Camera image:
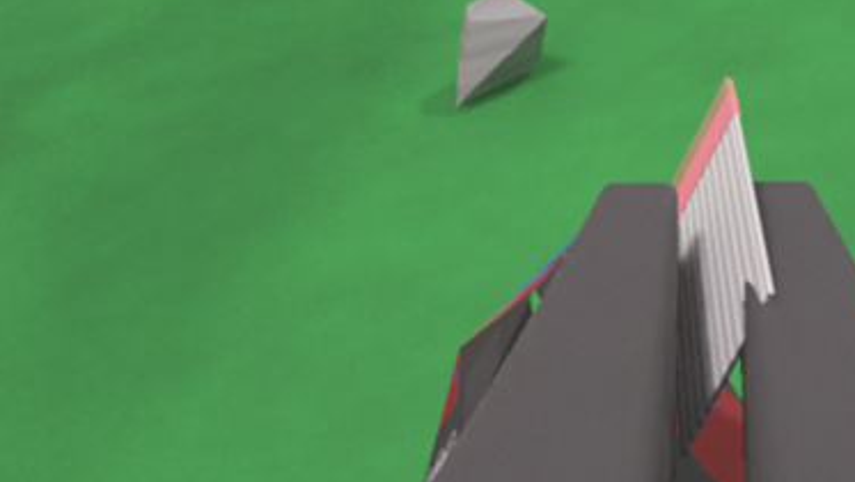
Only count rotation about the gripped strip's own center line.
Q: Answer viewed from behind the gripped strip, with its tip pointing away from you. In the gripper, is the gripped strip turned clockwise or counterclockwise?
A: Clockwise

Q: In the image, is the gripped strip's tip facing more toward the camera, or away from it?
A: Away
